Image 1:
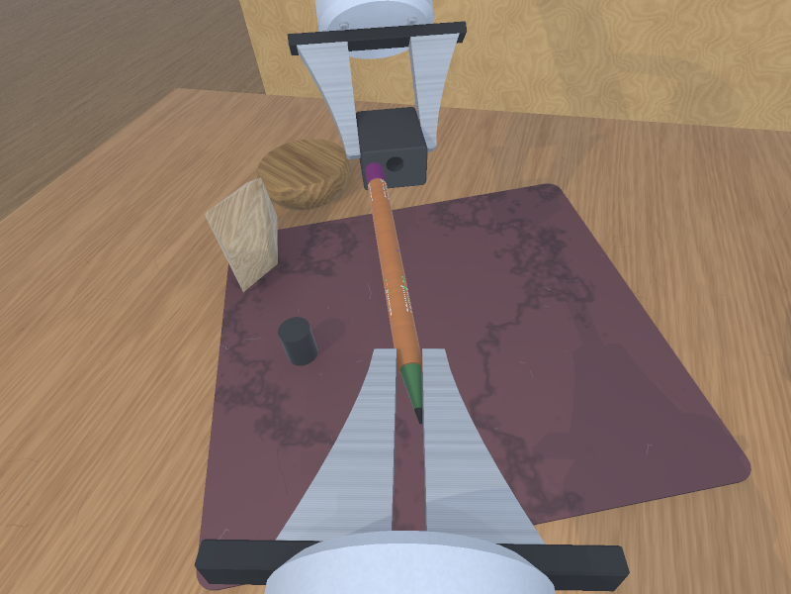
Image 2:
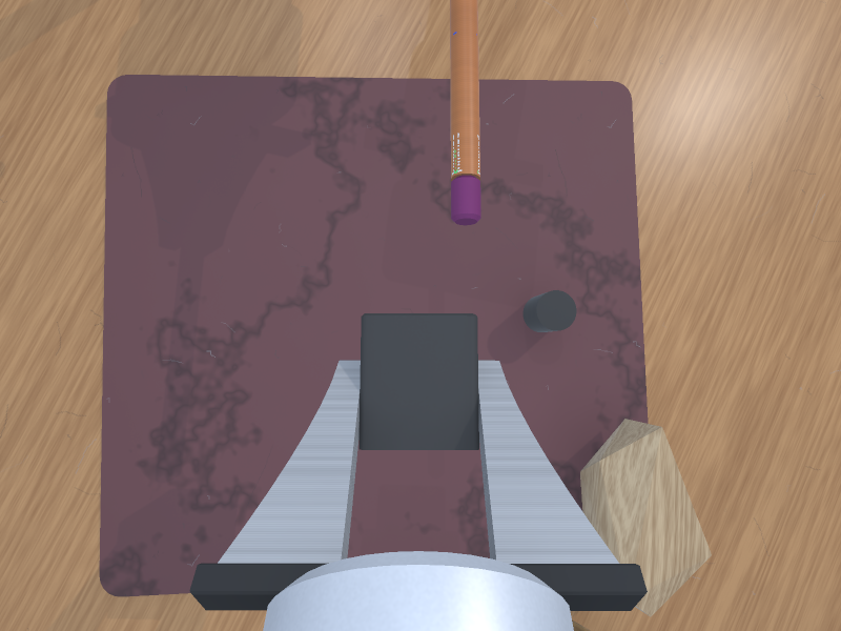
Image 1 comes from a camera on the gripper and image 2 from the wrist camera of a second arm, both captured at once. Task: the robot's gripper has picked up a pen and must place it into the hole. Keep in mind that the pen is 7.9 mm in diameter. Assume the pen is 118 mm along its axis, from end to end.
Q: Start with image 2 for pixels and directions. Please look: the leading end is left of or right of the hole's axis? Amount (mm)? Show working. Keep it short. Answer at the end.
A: Leading end at [466, 221], hole at [419, 317]
Gap along the axis ≈ 23.3 mm
Pushed straight in, it lands at [467, 308]
Its miss has a component of 47.2 px right
Scale that way ≈ 3.65 px/mm
Offset = 47.2 / 3.65 = 12.9 mm
Answer: 12.9 mm right
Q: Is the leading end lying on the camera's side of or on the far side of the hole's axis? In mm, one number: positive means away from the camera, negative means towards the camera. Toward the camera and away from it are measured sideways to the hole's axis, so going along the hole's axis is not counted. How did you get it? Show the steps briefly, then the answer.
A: Image 2: leading end at [466, 221], hole at [419, 317]
Image 1: leading end at [374, 168], hole at [395, 164]
Let g be the gap along the axis, d the offset away from image 2's camera, and s the offset to the right in image 2
s ≈ 12.9 mm
In image 2 it looks 25.3 mm out along the axis: 0.99 g - 0.14 d + 0.01 s = 25.3
In image 1 it looks -0.2 mm out along the axis: 0.6 g + 0.78 d - 0.18 s = -0.2
Solving: g = 23.3 mm, d = -15.2 mm
Answer: -15.2
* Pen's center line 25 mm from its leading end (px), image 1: [381, 206]
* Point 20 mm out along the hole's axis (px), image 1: [400, 190]
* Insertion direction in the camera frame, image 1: [-0.14, -0.77, 0.62]
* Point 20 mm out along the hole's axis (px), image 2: [419, 249]
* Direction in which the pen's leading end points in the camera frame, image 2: [0.00, 0.99, -0.14]
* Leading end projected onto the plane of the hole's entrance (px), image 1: [368, 138]
